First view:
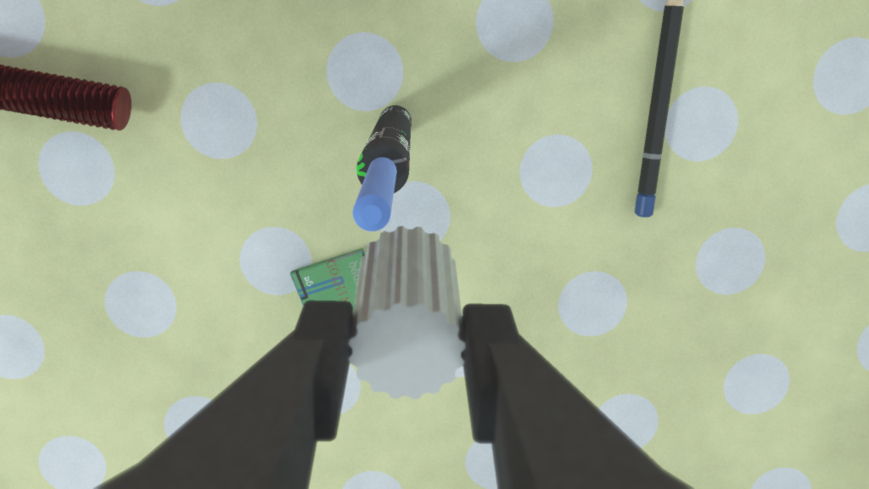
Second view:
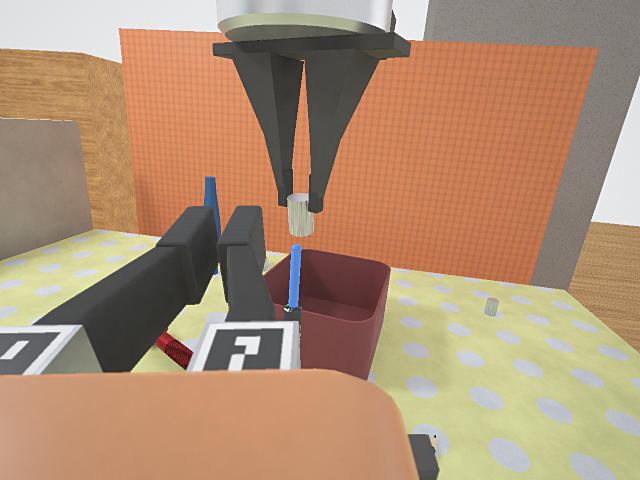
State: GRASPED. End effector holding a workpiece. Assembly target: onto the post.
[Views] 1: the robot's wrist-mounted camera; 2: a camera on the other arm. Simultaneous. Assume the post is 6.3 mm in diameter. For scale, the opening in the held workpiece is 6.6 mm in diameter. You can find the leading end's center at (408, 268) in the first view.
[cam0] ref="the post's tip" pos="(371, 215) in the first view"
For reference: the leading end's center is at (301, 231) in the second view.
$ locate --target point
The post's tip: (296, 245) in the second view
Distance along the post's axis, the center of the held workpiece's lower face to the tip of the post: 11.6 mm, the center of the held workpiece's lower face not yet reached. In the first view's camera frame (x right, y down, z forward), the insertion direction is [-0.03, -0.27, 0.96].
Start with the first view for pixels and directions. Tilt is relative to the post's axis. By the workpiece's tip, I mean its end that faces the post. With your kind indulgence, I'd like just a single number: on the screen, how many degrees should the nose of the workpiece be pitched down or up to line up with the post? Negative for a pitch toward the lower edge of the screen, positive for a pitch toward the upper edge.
-11°
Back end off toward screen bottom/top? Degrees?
Toward screen bottom, 11°
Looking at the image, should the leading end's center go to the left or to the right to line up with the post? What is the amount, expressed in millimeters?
6.1 mm left
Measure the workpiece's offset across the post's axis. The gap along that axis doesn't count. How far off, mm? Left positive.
-6.1 mm
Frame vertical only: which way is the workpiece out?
Toward the bottom
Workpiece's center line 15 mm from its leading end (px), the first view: (407, 323)
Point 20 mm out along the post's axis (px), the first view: (362, 248)
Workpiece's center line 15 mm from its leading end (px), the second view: (300, 207)
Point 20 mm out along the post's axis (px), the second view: (298, 214)
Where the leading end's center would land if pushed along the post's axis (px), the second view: (300, 249)
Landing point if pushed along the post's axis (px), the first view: (408, 247)
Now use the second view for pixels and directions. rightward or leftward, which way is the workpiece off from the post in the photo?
rightward
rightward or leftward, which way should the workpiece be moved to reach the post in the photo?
leftward
